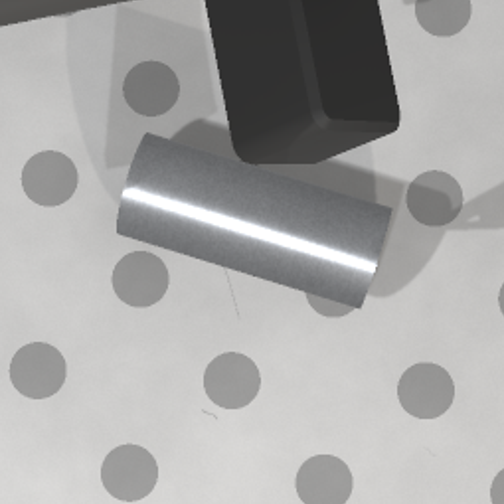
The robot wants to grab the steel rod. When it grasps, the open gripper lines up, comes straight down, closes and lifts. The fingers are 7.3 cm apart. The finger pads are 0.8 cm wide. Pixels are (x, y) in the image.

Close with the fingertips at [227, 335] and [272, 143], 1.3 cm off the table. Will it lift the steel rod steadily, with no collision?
Yes.
